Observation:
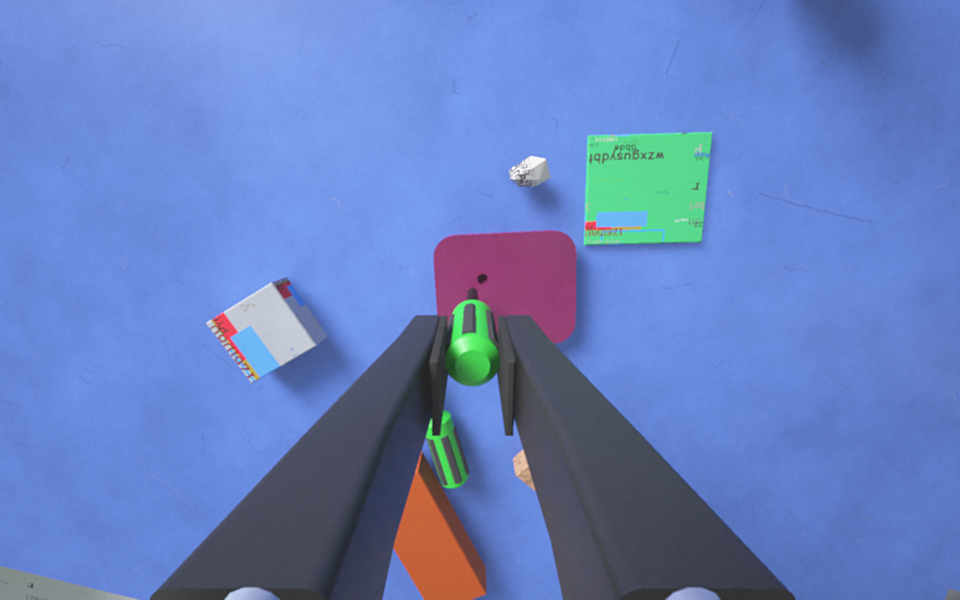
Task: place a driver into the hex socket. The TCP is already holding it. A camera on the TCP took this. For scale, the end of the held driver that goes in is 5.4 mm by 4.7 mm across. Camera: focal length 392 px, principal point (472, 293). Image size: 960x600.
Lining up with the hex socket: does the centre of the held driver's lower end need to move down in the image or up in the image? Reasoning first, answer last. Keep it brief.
Tip at (472, 292), hex socket at (482, 279)
Gap along the axis ≈ 7.6 mm
Pushed straight in, it lands at (472, 289)
Its miss has a component of 10.5 px down in the image
Scale that way ≈ 2.0 px/mm
Offset = 10.5 / 2.0 = 5.2 mm
Answer: Up

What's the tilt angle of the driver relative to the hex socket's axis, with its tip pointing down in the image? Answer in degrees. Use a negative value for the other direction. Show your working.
Tip at (472, 292)
50 mm back along its center line: (472, 328)
If it were straight, that would be at (471, 323)
The difference has a component of 5.7 px down in the image
At about 2.74 px/mm, that's 5.7 / 2.74 = 2.1 mm
Its rear end leans asin(2.1 / 50) = 2° that way, so its tip points up in the image
Answer: -2
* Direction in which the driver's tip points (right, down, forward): [0.00, -0.25, 0.97]
